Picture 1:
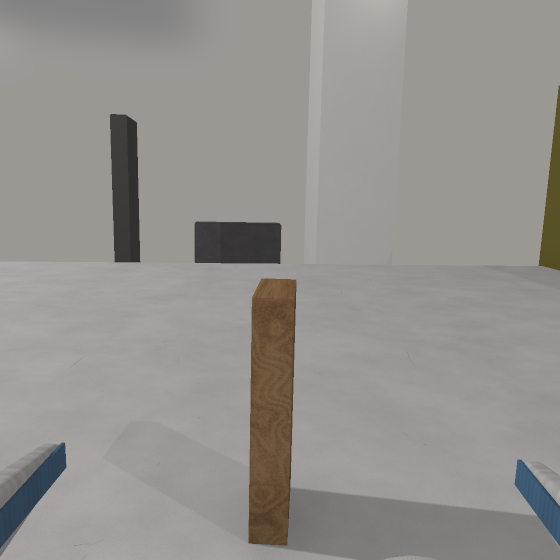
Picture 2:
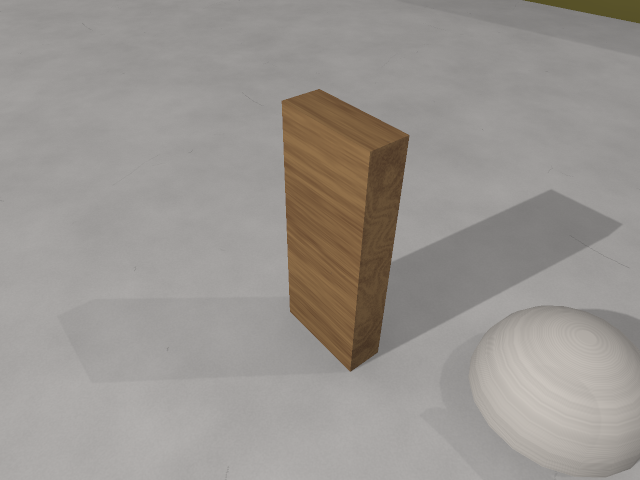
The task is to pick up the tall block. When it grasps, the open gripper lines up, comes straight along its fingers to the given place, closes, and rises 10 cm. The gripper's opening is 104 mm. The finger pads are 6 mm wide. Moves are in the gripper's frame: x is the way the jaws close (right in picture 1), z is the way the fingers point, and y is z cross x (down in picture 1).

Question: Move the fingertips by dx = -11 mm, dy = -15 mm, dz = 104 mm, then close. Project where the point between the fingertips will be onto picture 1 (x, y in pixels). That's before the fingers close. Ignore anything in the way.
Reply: (267, 302)

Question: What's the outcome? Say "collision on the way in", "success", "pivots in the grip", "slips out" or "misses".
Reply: success

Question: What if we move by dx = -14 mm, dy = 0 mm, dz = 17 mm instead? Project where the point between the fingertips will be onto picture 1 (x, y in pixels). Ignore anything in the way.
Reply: (235, 425)

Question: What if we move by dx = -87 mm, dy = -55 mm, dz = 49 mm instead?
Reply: (14, 206)

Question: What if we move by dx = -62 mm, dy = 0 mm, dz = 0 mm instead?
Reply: (24, 453)

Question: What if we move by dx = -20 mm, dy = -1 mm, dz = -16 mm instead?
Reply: (186, 495)

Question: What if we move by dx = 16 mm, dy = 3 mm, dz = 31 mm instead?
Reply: (344, 417)

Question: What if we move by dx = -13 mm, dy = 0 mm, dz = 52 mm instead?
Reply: (250, 379)

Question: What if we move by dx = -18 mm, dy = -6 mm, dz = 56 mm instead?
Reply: (237, 358)
